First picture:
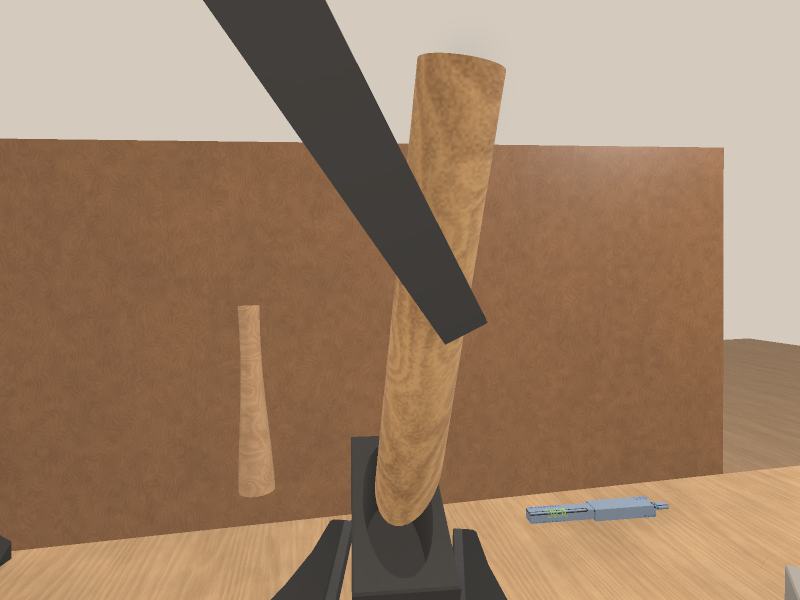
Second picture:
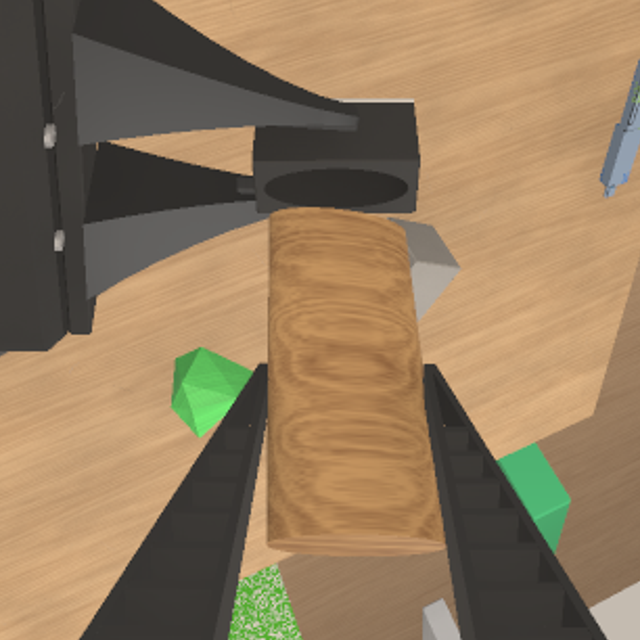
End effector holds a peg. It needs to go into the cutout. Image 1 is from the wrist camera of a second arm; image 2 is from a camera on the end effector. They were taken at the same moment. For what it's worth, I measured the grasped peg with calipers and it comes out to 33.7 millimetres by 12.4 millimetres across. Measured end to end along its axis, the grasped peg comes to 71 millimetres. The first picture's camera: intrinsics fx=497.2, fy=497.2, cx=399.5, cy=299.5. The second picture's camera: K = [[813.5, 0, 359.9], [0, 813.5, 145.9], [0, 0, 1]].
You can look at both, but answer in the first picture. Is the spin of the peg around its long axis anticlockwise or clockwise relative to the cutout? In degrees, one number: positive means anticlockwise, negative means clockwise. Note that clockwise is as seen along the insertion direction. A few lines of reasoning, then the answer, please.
Across its tip, its midline runs from [381, 454] to [442, 467]
Matched to the cutout, that would run from [380, 460] to [441, 461]
So it's rolled about 16° clockwise
Final answer: -16
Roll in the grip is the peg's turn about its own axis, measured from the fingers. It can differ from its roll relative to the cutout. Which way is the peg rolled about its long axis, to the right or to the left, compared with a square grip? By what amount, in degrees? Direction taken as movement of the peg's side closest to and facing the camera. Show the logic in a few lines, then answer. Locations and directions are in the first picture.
Across its tip, its midline runs from [381, 454] to [442, 467]
Square in the fingers, that would run from [380, 460] to [441, 461]
So it's rolled about 17° to the left
Final answer: left, 17°
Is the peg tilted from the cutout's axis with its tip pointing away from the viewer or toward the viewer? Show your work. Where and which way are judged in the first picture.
If it were straight, the peg would be seen about 47° from end-on
It's seen about 51° from end-on
Its rear end leans 51 - 47 = 4° away from the viewer, so its tip points toward the viewer
Final answer: toward
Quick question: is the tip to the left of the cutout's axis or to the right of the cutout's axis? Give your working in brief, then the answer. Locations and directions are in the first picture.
Tip at [411, 460], cutout at [396, 499]
Gap along the axis ≈ 9.5 mm
Pushed straight in, it lands at [409, 496]
Its miss has a component of 12.7 px to the right
Scale that way ≈ 4.88 px/mm
Offset = 12.7 / 4.88 = 2.6 mm
Final answer: right
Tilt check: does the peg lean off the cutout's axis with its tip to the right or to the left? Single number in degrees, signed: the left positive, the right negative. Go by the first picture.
4
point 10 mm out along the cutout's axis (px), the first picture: [398, 461]
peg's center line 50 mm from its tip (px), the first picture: [444, 209]
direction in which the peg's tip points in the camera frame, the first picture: [-0.10, 0.92, 0.37]
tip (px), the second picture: [338, 225]
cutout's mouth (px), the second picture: [336, 188]
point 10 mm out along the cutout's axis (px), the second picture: [336, 219]
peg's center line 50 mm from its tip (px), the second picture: [351, 431]
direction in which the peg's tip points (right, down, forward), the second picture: [-0.07, -0.74, 0.67]
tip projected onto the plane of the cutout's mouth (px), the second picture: [338, 196]
